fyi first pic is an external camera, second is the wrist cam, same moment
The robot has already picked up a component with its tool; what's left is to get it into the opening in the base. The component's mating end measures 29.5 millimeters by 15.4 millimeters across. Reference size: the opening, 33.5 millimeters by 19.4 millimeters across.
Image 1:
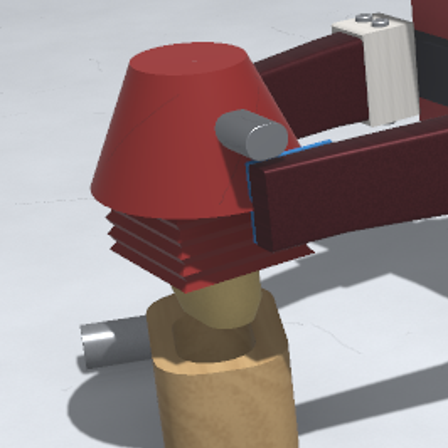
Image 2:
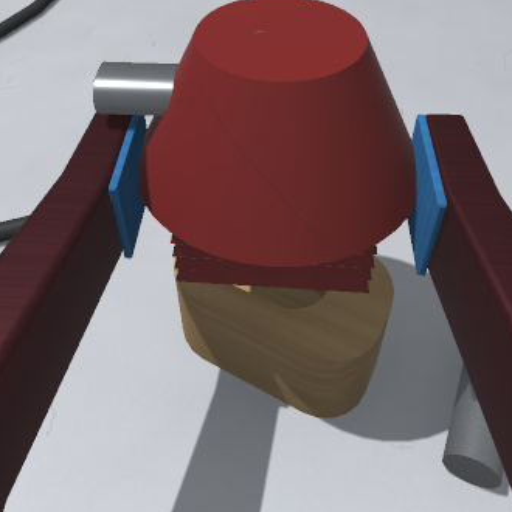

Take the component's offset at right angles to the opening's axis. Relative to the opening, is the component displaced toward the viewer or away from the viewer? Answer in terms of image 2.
Toward the viewer

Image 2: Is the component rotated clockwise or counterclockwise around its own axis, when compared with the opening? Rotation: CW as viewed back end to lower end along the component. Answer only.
Counterclockwise

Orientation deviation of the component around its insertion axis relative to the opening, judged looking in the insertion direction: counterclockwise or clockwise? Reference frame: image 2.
counterclockwise
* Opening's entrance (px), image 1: (213, 335)
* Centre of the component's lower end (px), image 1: (218, 312)
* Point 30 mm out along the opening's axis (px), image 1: (199, 222)
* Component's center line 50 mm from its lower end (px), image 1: (195, 120)
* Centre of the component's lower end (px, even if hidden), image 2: (272, 261)
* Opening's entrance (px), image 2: (266, 262)
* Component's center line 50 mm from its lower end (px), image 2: (277, 103)
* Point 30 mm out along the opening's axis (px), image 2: (267, 180)
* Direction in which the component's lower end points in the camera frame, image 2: [0.03, 0.76, 0.64]
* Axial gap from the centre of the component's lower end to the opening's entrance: 4.7 mm
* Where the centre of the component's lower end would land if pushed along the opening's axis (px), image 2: (272, 273)
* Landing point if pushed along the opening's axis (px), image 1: (220, 329)

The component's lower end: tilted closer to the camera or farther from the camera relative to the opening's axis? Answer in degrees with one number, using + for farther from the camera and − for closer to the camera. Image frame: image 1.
0
